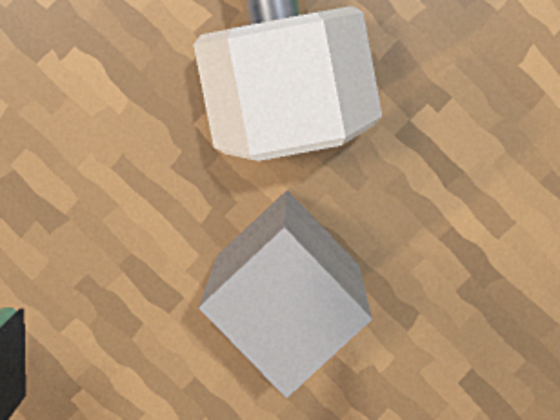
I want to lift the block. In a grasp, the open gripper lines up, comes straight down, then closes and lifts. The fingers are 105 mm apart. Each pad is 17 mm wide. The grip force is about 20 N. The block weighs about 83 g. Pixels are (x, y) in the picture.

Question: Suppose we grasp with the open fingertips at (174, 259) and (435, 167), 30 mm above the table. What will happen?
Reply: A finger catches its edge, and pushes it aside.
